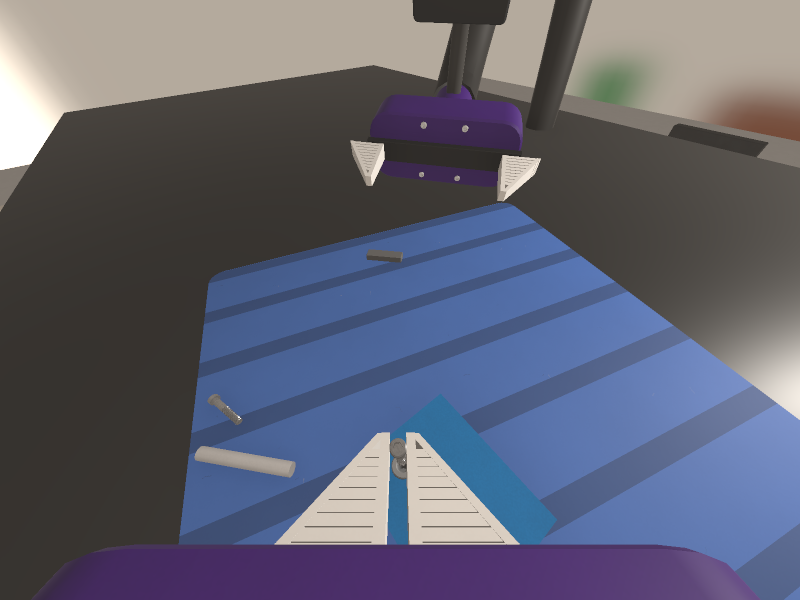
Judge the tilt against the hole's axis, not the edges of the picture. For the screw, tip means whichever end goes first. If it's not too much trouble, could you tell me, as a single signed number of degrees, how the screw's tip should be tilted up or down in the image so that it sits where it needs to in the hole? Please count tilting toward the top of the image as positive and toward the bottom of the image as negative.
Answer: -4°
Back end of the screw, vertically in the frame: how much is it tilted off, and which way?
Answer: 4°, down
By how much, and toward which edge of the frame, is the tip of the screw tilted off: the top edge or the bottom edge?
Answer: 4° toward the top edge
